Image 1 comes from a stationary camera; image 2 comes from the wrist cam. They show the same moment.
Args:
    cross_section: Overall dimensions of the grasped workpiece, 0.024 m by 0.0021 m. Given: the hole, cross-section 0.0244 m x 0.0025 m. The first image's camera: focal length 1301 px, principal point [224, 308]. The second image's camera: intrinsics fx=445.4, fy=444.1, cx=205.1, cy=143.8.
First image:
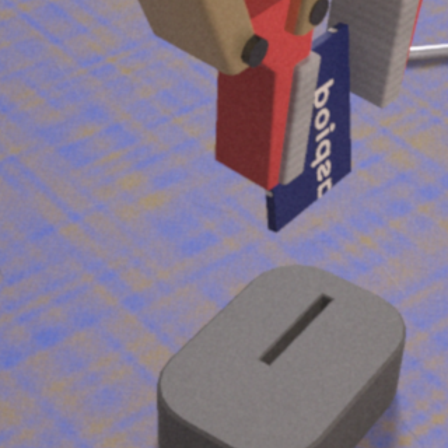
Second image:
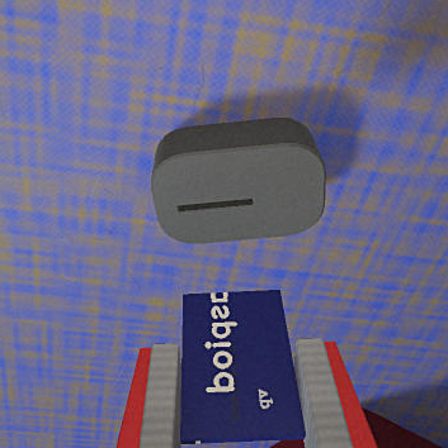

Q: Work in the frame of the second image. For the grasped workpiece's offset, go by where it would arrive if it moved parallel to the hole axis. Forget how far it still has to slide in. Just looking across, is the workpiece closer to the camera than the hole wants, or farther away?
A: closer

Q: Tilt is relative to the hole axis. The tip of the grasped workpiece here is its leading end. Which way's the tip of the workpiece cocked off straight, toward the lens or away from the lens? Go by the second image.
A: Toward

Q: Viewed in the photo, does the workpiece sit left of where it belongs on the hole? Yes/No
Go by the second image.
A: No

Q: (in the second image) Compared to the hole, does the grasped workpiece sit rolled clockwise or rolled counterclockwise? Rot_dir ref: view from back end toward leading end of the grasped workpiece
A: clockwise

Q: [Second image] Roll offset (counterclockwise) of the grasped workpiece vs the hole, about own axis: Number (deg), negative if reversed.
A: -4
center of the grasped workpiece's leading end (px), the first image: [310, 200]
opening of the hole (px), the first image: [296, 328]
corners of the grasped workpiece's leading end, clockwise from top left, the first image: [267, 230], [342, 168], [351, 172], [276, 234]
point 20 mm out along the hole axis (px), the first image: [303, 258]
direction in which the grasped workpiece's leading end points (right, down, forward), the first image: [0.08, 0.76, 0.64]
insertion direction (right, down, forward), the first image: [-0.02, 0.72, 0.70]
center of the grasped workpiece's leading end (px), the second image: [231, 293]
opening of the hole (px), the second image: [216, 205]
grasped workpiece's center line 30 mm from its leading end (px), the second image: [242, 428]
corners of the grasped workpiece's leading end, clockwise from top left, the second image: [183, 293], [280, 289], [279, 294], [183, 298]
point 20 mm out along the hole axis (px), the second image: [218, 249]
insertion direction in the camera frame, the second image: [-0.01, -0.51, 0.86]
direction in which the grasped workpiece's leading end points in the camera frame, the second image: [-0.02, -0.61, 0.79]
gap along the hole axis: 38 mm
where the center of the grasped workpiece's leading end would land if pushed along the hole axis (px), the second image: [224, 199]
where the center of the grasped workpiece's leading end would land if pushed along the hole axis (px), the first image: [298, 340]
